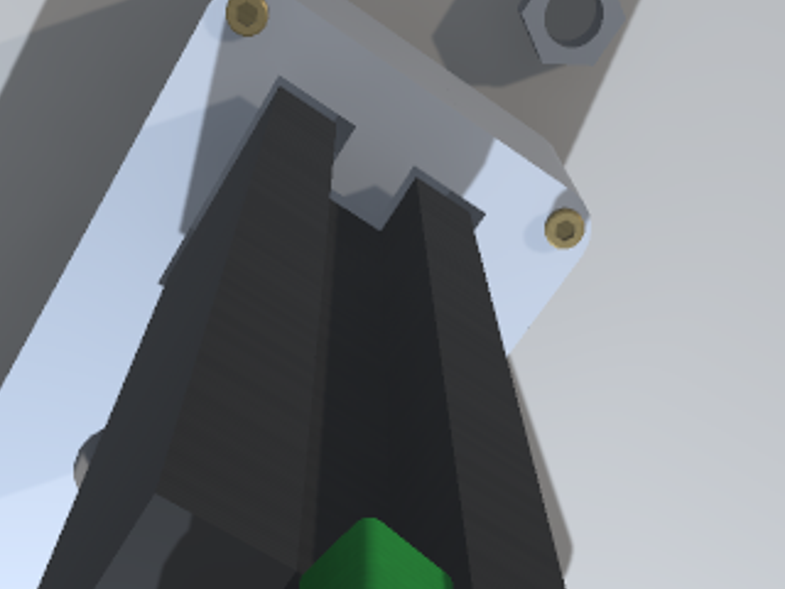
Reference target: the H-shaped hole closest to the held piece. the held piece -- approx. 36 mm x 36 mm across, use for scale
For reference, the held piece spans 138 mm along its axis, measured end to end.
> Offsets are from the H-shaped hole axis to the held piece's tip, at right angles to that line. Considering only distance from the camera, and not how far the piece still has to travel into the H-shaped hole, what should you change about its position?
Move it farther from the camera

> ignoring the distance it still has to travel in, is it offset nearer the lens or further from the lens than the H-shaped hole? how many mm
nearer the lens, 2 mm

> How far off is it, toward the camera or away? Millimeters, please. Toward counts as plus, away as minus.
+2 mm
